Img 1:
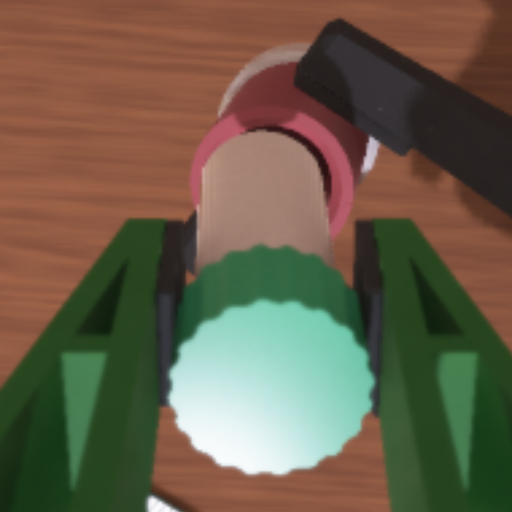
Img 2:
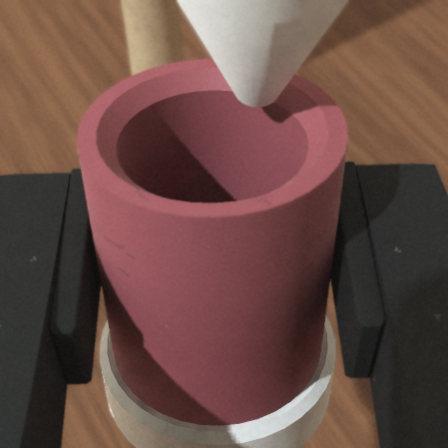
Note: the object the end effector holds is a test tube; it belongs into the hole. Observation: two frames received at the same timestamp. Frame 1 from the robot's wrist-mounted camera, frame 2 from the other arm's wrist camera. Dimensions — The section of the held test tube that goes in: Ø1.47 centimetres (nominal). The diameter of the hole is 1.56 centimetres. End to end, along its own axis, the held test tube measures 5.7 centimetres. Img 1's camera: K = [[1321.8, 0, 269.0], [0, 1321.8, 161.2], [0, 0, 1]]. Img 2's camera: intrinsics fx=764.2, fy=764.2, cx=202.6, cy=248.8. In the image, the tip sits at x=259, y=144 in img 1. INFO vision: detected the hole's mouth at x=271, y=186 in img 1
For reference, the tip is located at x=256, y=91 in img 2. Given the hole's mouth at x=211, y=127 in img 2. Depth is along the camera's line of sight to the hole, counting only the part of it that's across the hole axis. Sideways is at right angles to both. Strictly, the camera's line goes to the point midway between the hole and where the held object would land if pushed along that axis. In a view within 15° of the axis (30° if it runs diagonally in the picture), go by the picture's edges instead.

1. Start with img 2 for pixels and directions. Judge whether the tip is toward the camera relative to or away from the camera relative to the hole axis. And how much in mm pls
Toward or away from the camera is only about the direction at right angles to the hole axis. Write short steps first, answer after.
Img 2: tip at x=256, y=91, hole at x=211, y=127
Img 1: tip at x=259, y=144, hole at x=271, y=186
Let g be the gap along the axis, d the offset away from img 2's camera, and s the offset to the right in img 2
s ≈ 3.7 mm
In img 2 it looks 2.9 mm out along the axis: 0.82 g + 0.57 d - 0.02 s = 2.9
In img 1 it looks -3.7 mm across the axis (right is positive): -0.98 d + 0.2 s = -3.7
Solving: g = 0.5 mm, d = 4.5 mm
Answer: 4.5 mm away
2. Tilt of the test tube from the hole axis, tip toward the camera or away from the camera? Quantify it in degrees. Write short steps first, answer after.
If it were straight, the test tube would be seen about 58° from end-on
It's seen about 46° from end-on
Its rear end leans 58 - 46 = 12° toward the camera, so its tip points away from the camera
Answer: 12° away
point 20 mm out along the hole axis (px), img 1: x=245, y=238
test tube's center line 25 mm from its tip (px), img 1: x=263, y=231
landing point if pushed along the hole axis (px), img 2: x=256, y=96
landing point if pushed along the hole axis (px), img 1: x=259, y=143
